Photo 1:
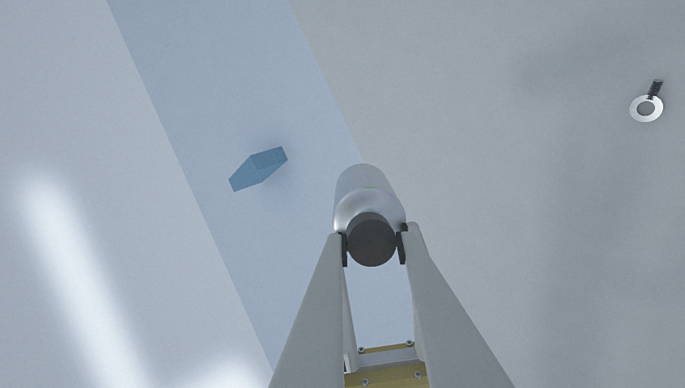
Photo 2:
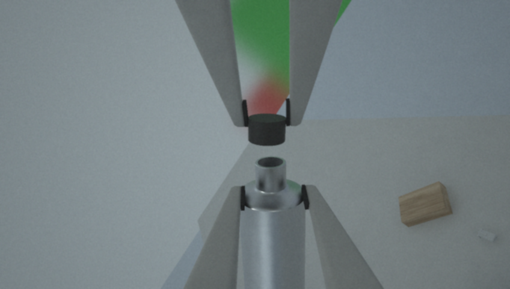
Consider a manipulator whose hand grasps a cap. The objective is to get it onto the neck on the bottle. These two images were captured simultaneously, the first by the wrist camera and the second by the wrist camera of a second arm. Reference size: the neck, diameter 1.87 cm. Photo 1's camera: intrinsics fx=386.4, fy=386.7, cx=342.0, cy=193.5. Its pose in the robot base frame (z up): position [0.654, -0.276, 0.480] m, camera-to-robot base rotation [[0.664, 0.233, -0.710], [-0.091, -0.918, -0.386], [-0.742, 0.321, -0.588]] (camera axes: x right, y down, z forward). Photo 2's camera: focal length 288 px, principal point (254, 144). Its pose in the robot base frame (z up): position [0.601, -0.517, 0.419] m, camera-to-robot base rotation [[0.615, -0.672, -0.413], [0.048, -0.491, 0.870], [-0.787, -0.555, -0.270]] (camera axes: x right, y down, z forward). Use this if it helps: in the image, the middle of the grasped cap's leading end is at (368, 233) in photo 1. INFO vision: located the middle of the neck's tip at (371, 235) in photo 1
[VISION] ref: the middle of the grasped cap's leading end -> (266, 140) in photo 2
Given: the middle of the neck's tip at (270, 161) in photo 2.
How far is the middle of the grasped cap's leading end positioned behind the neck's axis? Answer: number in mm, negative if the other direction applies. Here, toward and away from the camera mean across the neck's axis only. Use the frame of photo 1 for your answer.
-5
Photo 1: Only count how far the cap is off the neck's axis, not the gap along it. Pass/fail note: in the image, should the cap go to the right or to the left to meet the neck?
To the right
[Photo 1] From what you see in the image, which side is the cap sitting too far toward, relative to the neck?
The left
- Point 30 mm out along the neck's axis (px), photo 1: (376, 257)
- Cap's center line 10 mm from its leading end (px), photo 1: (371, 240)
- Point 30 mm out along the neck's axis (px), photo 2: (268, 112)
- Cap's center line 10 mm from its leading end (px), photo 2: (267, 123)
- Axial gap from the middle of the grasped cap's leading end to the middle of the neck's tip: 12 mm
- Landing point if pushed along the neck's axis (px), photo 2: (267, 158)
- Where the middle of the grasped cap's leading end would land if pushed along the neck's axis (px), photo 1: (367, 226)
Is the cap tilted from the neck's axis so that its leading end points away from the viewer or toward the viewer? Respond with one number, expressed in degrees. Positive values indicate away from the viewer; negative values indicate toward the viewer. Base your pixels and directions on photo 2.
-1
